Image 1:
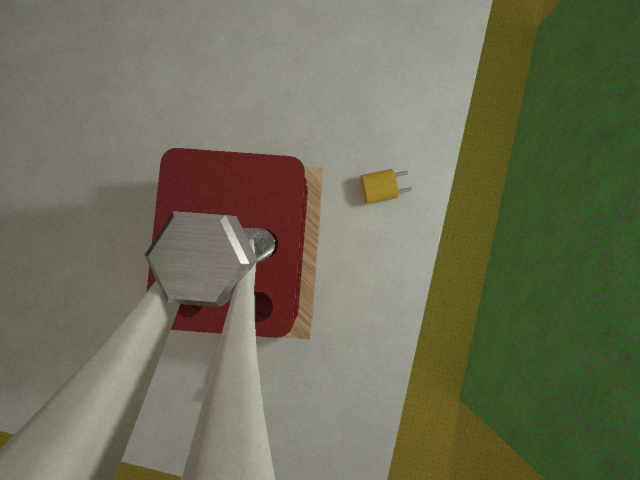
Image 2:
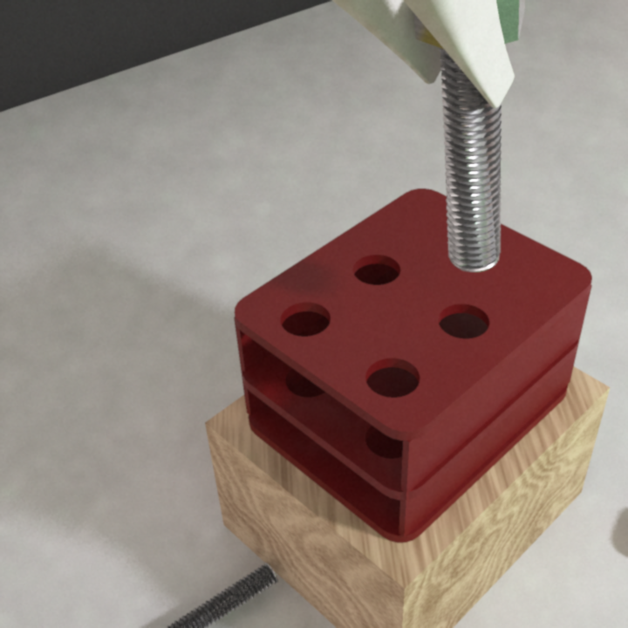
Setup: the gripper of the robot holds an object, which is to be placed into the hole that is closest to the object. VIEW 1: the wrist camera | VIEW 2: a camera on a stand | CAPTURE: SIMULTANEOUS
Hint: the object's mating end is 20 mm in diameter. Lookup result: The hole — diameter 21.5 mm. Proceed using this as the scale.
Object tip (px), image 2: x=474, y=256
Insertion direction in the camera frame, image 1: [0.00, 0.08, 1.00]
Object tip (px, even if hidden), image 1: x=259, y=244

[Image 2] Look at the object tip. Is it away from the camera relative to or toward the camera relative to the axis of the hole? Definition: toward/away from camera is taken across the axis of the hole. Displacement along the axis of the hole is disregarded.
Toward

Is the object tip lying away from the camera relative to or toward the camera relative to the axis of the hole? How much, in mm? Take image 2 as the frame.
Toward, 3.9 mm
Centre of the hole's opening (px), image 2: x=463, y=320
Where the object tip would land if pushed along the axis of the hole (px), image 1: x=267, y=247
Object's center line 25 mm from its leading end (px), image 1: x=251, y=246
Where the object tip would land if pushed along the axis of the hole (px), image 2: x=466, y=327

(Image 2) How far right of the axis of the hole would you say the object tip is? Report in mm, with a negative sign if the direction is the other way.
+1.5
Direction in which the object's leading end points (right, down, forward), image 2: [0.14, 0.69, 0.71]

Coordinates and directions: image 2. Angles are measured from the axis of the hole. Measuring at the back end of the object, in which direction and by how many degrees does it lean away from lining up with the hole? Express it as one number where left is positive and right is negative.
+5°
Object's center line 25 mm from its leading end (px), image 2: x=473, y=206
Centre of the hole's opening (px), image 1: x=263, y=243
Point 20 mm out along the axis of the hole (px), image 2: x=467, y=284

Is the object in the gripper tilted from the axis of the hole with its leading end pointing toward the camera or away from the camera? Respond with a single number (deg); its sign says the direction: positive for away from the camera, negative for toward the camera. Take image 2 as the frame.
+4

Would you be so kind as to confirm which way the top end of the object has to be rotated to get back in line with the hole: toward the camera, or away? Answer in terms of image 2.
Away
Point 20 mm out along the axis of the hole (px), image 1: x=258, y=242

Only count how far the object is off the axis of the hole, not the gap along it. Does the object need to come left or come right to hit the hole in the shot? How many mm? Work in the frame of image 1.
Left, 3.2 mm

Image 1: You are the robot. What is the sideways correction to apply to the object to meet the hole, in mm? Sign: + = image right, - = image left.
-3.2 mm
